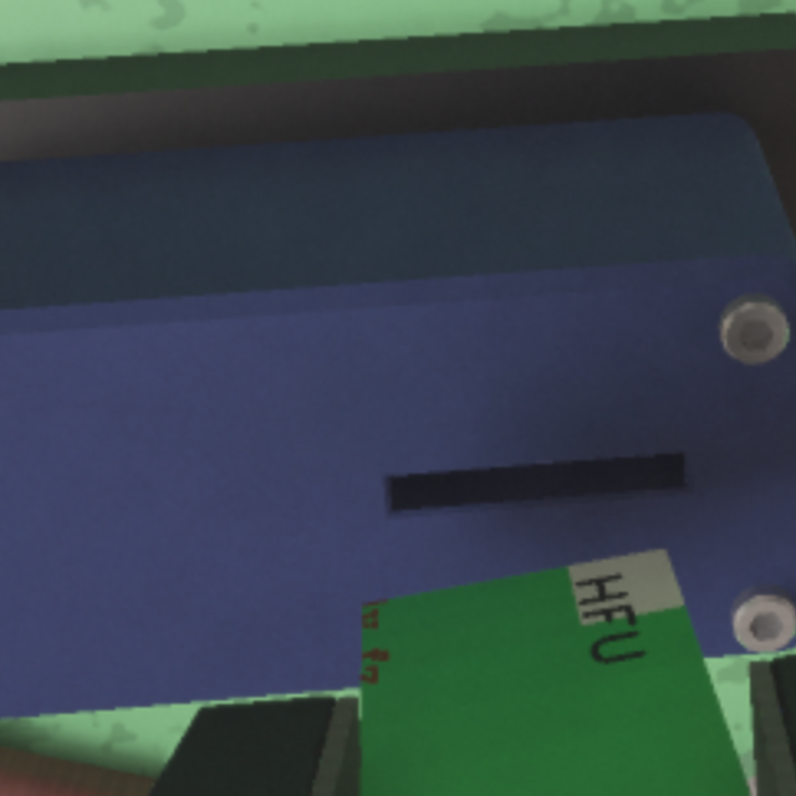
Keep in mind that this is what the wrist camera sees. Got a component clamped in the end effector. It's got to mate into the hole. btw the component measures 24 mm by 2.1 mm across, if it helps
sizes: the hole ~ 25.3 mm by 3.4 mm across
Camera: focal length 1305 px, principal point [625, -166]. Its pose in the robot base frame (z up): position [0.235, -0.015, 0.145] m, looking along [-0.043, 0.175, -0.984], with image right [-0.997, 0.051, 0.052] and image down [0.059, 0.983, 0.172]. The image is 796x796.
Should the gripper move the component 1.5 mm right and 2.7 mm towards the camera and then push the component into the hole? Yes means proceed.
No. Swing the component's tail end 8° left and 5° away from the camera, pivoting on its leading end. Then make that move, and guide it straight in.

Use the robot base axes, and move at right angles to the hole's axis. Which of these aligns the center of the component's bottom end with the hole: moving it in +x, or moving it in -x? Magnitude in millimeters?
-x, 1.8 mm

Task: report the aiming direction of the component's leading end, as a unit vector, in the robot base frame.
[0.14, 0.07, -0.99]

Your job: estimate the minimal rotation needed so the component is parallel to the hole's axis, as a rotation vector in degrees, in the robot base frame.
[-4, 8, 0]
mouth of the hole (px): [538, 484]
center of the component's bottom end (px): [517, 586]
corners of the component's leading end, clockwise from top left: [361, 602], [664, 546], [666, 571], [363, 627]
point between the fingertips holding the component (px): [560, 779]
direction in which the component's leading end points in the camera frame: [-0.19, -0.09, 0.98]
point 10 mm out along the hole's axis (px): [537, 570]
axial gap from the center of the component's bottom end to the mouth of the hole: 8.4 mm
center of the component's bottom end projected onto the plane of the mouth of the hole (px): [520, 513]
